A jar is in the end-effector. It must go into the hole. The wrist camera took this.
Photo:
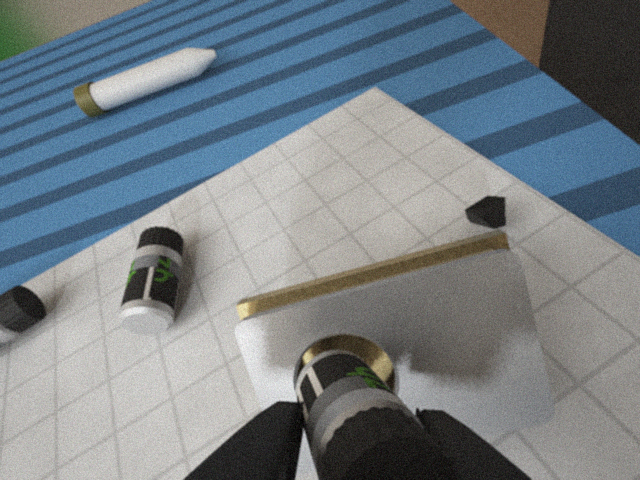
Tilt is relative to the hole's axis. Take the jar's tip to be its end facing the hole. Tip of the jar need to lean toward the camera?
Yes
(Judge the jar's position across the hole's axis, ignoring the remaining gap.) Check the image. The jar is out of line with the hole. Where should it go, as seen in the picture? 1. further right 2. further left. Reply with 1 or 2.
1
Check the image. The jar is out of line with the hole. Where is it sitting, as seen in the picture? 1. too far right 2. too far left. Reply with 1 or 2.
2
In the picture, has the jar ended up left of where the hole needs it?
Yes
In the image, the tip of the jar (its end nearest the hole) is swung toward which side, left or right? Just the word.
left
